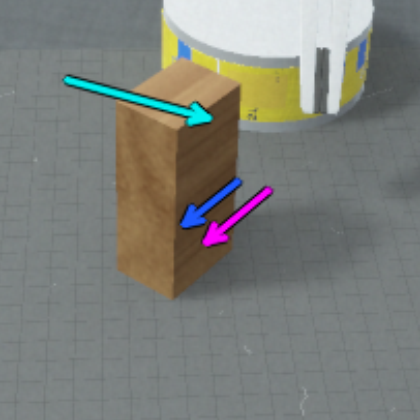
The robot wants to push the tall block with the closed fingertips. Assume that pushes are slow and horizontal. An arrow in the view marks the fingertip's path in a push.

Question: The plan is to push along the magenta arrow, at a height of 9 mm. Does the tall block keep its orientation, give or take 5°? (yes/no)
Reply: no
